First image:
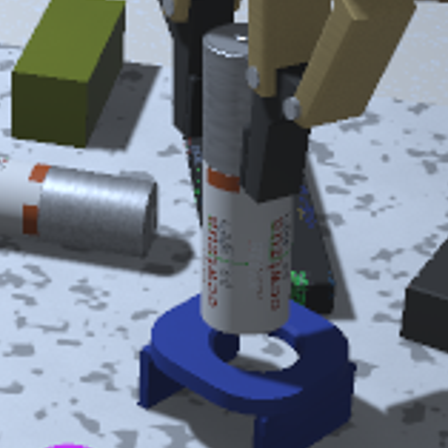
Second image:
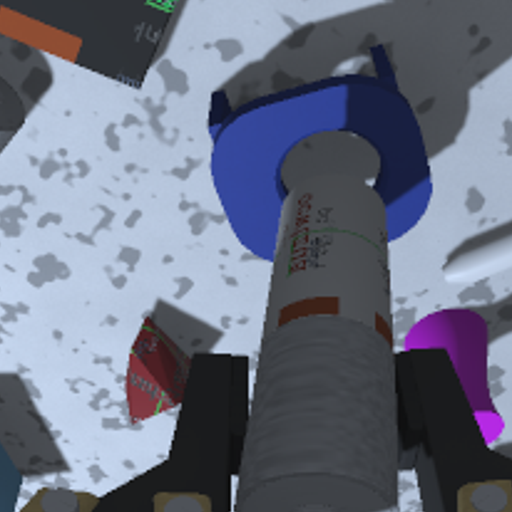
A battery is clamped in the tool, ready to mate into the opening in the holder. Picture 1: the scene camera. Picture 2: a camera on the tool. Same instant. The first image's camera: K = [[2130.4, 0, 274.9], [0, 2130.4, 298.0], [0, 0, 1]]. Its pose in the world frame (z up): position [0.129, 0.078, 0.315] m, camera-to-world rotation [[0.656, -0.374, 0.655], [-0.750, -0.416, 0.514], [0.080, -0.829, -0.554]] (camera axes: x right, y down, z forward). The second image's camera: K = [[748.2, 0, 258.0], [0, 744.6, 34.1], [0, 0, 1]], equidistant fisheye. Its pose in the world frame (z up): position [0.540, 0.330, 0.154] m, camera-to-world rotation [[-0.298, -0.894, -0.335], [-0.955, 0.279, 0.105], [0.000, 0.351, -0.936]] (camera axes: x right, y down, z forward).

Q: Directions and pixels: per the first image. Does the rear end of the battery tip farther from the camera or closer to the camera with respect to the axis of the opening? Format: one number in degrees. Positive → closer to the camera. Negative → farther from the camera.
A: -5

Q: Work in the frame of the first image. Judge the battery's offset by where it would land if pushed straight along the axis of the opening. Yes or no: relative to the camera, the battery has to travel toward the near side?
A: No

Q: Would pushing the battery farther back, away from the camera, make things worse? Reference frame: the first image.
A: No

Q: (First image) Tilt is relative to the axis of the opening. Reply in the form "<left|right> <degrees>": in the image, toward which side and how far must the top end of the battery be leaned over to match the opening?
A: right 4
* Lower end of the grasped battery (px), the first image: (245, 314)
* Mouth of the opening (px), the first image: (256, 342)
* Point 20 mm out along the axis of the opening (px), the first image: (263, 273)
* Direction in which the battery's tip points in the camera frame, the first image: [-0.02, 0.88, 0.48]
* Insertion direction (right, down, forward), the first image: [-0.08, 0.83, 0.55]
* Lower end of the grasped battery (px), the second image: (333, 217)
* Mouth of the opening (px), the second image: (332, 178)
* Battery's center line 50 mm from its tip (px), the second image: (323, 406)
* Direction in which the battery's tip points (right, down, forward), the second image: [0.11, -0.35, 0.93]
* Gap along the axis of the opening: 9 mm
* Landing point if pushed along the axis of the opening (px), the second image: (329, 193)
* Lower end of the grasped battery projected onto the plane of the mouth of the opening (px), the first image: (242, 345)
